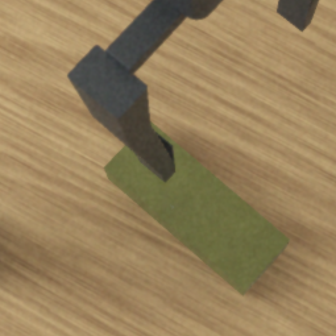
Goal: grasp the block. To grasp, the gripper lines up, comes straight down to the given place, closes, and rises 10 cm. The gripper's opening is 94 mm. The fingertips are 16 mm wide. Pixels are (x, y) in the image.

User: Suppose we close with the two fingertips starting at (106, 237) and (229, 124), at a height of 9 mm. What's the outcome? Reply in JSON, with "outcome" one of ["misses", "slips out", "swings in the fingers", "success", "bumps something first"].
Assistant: {"outcome": "success"}
